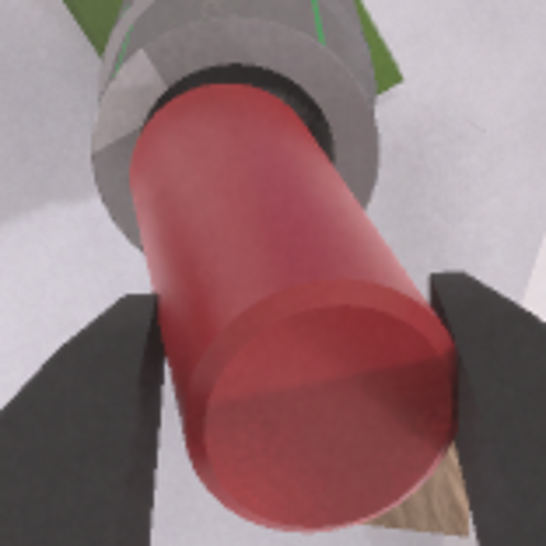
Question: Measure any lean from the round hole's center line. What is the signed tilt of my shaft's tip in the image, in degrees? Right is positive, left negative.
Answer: -9°

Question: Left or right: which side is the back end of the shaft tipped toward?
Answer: Right

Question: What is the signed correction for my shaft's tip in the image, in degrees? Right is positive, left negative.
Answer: 9°

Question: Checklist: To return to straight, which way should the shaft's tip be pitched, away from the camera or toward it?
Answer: The tip should be pitched 3° toward the camera.

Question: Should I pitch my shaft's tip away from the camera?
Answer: No.

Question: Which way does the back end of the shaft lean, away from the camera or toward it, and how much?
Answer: Toward the camera, 3 degrees.

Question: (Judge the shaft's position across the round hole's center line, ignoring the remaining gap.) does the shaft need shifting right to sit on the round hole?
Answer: yes

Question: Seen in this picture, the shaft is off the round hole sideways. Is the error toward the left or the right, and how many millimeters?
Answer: Toward the left, 2 mm
